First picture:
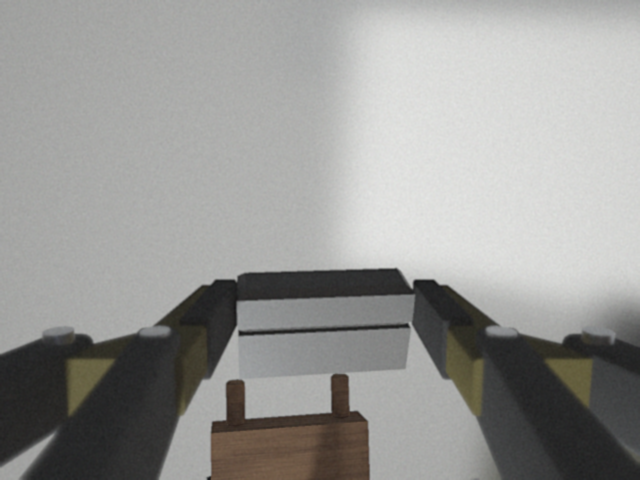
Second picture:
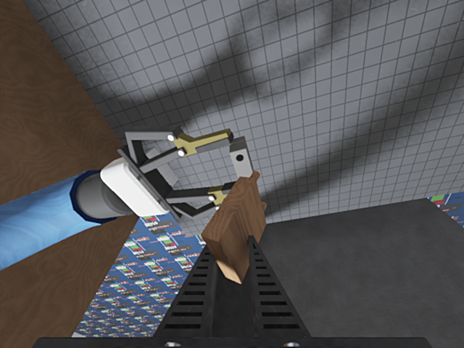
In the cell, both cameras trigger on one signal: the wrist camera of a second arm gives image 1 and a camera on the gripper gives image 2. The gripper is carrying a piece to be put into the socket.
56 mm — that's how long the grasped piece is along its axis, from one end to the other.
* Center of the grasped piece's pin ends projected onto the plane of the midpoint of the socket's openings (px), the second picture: [258, 179]
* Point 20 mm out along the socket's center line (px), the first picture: [317, 419]
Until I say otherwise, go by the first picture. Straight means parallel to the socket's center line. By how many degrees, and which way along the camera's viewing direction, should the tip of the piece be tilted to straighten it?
28° toward the camera
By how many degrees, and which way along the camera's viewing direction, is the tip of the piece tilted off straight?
28° away from the camera
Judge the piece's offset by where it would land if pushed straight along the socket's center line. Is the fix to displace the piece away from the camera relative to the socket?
No
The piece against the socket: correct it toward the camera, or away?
toward the camera
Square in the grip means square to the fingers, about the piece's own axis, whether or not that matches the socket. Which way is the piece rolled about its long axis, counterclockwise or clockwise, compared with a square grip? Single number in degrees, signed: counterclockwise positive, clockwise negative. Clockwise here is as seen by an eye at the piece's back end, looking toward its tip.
17
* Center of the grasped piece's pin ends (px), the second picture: [260, 189]
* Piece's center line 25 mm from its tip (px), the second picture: [246, 216]
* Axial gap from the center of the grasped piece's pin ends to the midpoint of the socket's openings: 12.1 mm
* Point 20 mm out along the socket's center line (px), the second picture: [246, 191]
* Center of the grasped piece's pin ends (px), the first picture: [288, 377]
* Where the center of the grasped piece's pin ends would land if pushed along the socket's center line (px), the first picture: [289, 341]
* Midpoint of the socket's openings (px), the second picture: [245, 174]
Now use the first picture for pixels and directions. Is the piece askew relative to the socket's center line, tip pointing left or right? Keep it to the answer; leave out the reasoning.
Left
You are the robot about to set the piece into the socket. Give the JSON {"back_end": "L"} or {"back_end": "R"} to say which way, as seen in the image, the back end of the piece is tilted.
{"back_end": "R"}
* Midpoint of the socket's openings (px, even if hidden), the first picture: [320, 360]
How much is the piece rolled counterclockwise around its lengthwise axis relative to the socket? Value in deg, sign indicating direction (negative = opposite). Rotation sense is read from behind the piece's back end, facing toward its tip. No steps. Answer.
-2
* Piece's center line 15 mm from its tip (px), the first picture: [289, 432]
